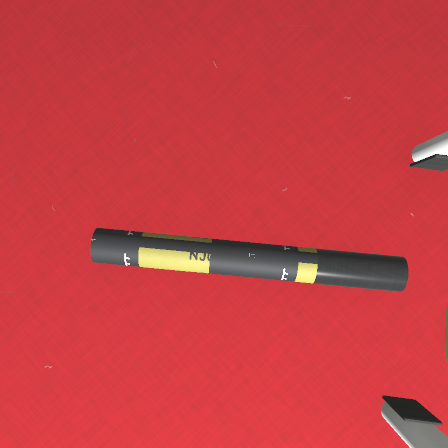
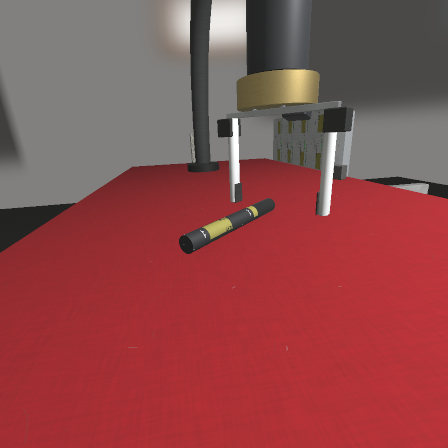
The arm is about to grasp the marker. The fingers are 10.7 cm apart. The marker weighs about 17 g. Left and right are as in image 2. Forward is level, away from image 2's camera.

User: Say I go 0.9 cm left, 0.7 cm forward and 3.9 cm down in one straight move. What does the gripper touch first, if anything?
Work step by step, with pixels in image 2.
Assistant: Path of the gripper's tip: (274, 207) to (266, 234)
Height above the table: 0.4 cm to -3.5 cm
After 0.4 cm, a finger hits the table at (319, 215).
Answer: The table
